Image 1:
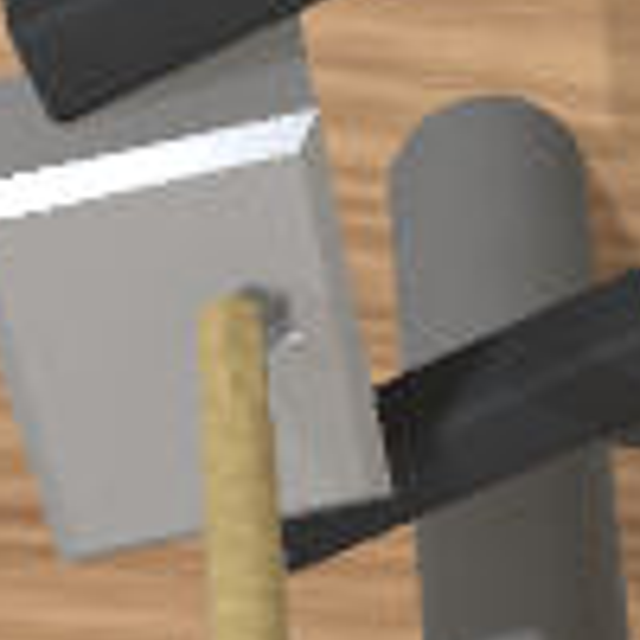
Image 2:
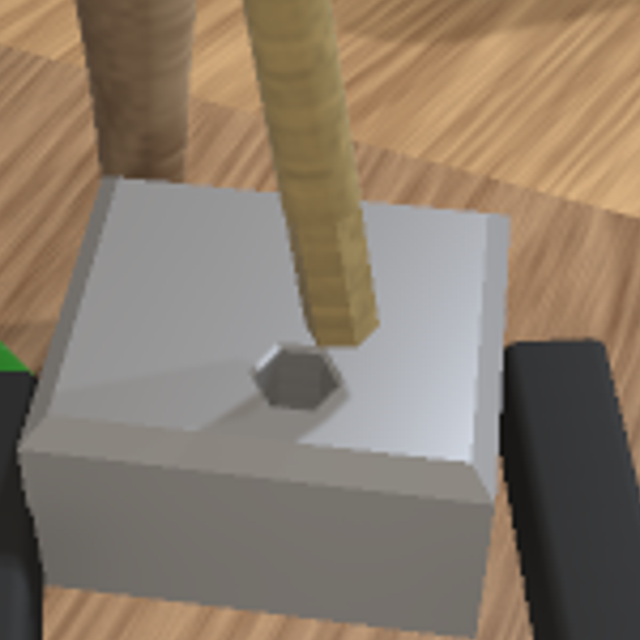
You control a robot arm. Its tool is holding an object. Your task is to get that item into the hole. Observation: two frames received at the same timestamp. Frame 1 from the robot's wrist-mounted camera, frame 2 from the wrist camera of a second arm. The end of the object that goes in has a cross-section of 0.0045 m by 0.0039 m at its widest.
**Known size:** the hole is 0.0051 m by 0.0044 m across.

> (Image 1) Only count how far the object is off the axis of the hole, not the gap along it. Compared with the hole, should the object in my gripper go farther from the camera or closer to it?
It should go farther from the camera.
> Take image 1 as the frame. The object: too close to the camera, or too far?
Too close
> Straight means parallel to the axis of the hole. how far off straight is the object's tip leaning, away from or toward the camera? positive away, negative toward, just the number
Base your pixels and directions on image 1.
-9°
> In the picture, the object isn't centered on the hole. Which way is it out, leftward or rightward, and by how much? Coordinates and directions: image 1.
Leftward, 2 mm
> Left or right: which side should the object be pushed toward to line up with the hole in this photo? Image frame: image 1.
right
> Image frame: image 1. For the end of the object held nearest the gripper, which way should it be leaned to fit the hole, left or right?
right
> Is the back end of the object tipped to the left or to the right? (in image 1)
left
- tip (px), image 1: (231, 319)
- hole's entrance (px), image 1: (256, 324)
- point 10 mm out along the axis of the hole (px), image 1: (268, 407)
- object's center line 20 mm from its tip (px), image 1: (244, 543)
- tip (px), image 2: (342, 327)
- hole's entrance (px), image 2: (296, 376)
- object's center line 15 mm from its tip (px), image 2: (308, 130)
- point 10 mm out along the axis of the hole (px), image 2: (297, 262)
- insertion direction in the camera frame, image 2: [0.01, 0.74, 0.67]
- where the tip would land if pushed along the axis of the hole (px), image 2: (341, 363)
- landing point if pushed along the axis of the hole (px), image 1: (227, 292)
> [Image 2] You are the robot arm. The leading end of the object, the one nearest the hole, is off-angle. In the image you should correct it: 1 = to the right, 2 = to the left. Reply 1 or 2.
2
